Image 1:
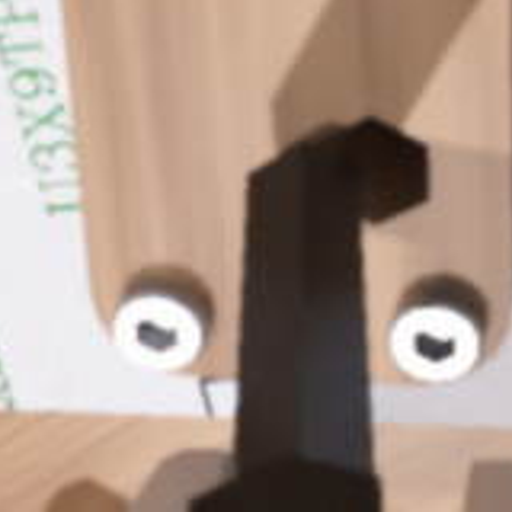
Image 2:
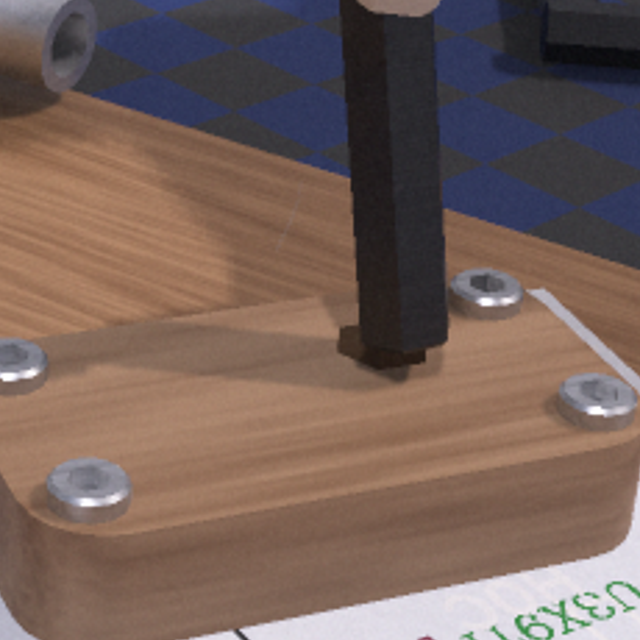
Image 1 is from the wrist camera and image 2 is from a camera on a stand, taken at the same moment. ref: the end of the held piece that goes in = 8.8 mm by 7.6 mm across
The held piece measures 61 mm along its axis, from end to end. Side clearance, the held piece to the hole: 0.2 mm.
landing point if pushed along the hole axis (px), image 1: (313, 167)
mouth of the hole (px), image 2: (382, 344)
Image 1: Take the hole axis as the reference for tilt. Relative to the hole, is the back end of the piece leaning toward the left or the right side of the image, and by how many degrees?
Toward the right side, 11 degrees
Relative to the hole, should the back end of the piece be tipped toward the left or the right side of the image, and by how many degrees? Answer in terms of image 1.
Toward the left side, 11 degrees
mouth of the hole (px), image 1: (373, 171)
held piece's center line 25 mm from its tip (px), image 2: (390, 65)
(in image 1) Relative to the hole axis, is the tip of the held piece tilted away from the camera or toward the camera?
away
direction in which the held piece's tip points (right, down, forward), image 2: [0.08, 0.95, 0.30]
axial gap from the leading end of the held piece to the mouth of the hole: 3 mm
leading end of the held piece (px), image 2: (405, 339)
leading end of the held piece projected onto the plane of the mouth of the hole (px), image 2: (402, 367)
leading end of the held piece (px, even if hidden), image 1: (304, 192)
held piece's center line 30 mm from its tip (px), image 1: (304, 487)
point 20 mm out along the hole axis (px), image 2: (405, 146)
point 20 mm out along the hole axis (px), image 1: (311, 364)
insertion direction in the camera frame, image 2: [-0.06, 0.88, 0.47]
